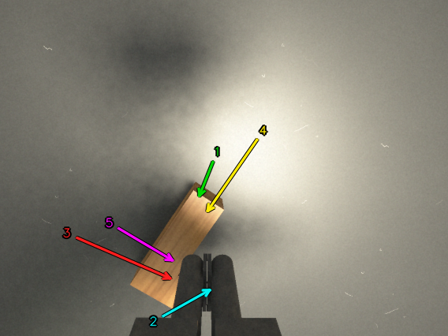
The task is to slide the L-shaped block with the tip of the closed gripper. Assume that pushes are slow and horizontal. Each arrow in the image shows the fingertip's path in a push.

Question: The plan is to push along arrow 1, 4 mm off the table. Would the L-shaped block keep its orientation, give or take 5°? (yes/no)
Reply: yes

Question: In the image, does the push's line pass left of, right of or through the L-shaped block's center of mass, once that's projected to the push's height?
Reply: Through it

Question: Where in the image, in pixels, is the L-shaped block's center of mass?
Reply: (179, 250)

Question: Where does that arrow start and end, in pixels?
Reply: From (212, 161) to (199, 195)
